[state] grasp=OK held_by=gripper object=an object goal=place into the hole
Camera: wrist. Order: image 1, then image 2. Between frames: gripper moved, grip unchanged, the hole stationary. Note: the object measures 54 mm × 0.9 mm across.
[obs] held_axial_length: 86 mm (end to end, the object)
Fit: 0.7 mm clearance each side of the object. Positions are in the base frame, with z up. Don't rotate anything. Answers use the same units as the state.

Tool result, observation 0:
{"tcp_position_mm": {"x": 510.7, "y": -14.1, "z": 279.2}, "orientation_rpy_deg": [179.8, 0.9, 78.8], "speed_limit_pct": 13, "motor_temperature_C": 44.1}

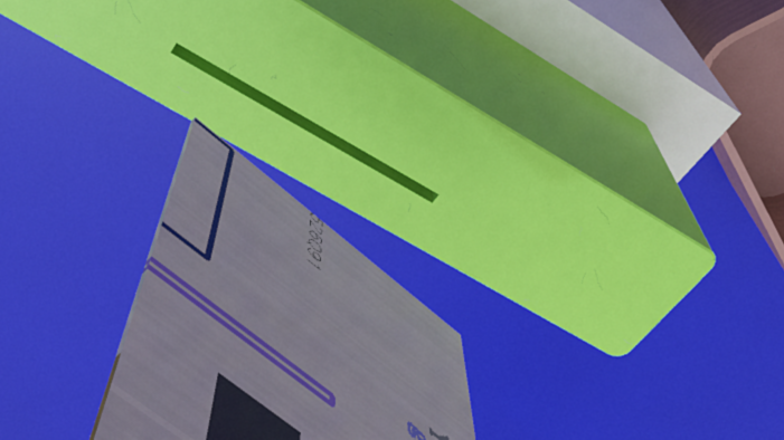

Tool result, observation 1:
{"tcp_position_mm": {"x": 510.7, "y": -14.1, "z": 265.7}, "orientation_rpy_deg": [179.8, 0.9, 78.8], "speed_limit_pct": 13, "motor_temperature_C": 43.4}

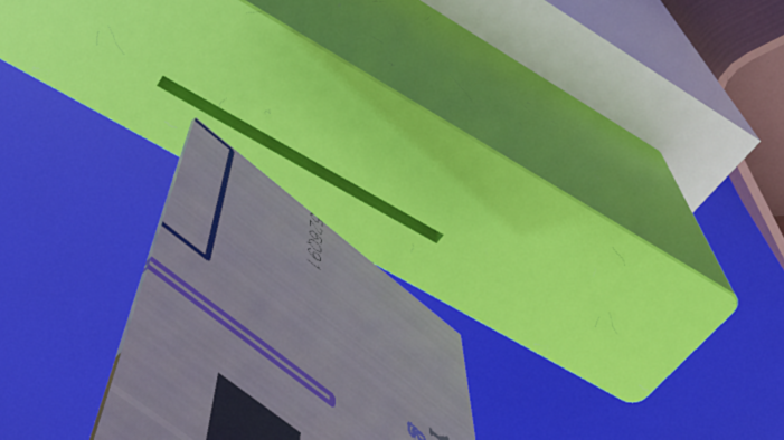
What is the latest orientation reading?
[179.8, 0.9, 78.8]

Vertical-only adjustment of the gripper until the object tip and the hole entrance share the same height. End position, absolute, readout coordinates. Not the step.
{"x": 510.7, "y": -14.1, "z": 242.9}

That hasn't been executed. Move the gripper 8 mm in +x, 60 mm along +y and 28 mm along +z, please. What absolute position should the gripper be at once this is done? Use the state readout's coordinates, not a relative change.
{"x": 518.7, "y": 45.9, "z": 293.7}
